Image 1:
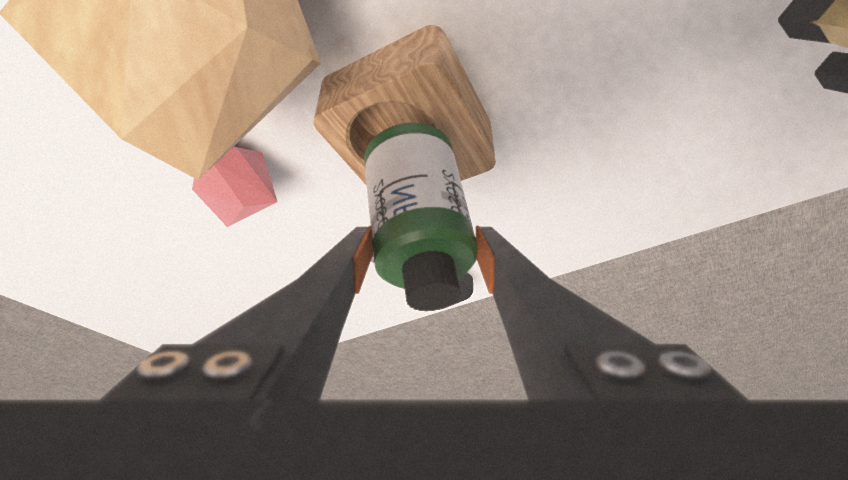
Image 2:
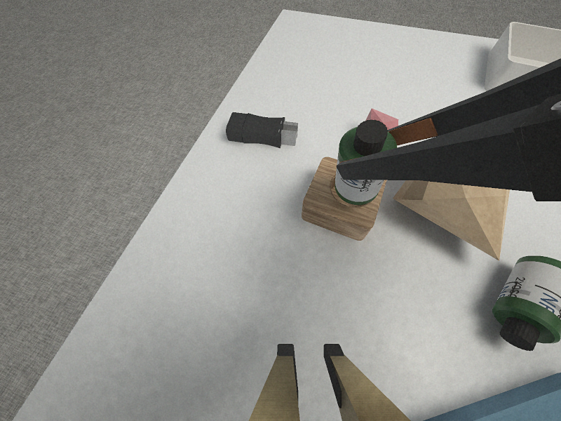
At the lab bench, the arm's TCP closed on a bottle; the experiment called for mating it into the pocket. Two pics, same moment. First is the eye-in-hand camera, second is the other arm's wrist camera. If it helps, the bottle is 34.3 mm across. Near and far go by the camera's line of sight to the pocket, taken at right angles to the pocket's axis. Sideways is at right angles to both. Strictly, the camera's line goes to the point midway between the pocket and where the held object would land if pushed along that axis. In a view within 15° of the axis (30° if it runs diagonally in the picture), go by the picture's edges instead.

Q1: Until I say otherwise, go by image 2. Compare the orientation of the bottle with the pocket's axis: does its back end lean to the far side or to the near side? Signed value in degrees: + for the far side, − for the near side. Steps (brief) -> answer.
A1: If it were straight, the bottle would be seen about 37° from end-on
It's seen about 30° from end-on
Its back end leans 37 - 30 = 7° to the near side, so its leading end points to the far side
=> -7
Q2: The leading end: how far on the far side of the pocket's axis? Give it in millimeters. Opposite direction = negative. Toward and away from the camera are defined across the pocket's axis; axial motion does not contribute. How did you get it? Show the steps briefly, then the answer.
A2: Image 2: leading end at (356, 186), pocket at (352, 187)
Image 1: leading end at (408, 154), pocket at (393, 141)
Let g be the gap along the axis, d the offset away from image 2's camera, and s the offset to the right in image 2
s ≈ 2.6 mm
In image 2 it looks 1.6 mm out along the axis: 0.59 g + 0.81 d - 0.01 s = 1.6
In image 1 it looks 5.9 mm across the axis (right is positive): -0.87 d - 0.5 s = 5.9
Solving: g = 14.1 mm, d = -8.3 mm
=> -8.3
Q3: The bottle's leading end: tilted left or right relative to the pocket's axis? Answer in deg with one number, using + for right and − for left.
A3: 4
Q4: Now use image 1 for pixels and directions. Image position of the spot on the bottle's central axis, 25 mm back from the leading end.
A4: (416, 202)
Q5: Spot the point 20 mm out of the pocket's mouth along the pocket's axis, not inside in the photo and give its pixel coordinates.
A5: (391, 175)
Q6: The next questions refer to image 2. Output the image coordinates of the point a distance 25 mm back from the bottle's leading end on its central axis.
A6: (361, 169)
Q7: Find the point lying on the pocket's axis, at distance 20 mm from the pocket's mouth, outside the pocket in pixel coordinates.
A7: (358, 173)
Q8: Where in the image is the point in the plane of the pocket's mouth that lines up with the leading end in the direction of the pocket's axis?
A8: (352, 195)
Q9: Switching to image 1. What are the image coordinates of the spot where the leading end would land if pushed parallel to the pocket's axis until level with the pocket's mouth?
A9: (408, 130)
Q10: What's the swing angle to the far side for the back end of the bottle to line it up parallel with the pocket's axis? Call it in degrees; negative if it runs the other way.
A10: 0
